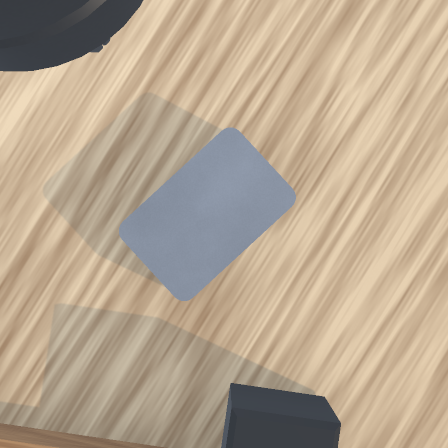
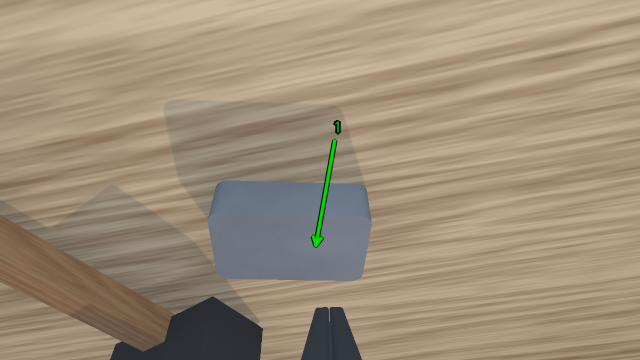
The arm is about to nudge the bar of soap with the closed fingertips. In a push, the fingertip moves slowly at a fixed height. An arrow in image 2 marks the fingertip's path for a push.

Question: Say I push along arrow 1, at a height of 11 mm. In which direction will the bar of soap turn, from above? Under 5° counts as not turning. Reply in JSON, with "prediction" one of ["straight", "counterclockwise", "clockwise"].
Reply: {"prediction": "clockwise"}
